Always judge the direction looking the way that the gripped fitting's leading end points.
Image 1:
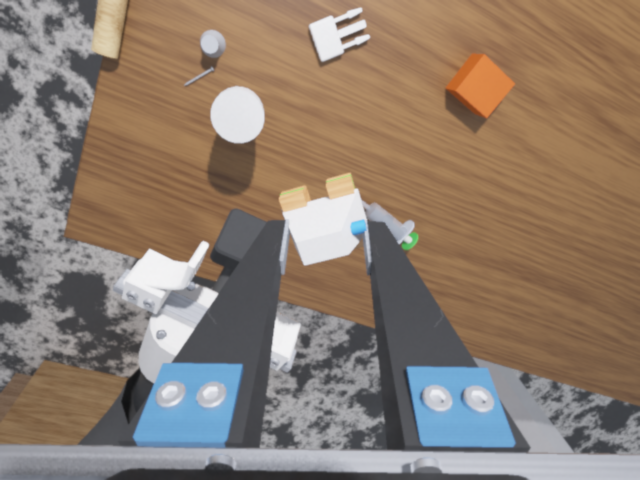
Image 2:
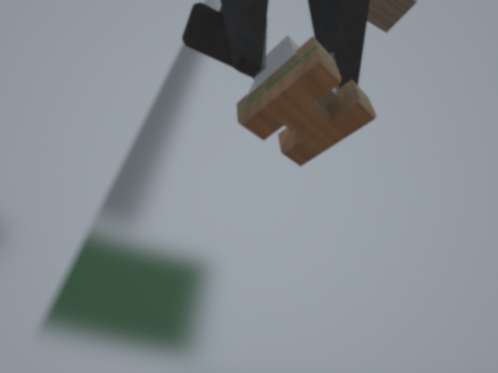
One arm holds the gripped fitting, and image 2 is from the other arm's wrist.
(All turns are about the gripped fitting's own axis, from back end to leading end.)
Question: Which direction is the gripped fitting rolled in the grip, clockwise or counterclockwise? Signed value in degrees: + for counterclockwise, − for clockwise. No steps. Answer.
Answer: 18
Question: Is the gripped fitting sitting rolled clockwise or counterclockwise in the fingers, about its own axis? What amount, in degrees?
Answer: 18° counterclockwise
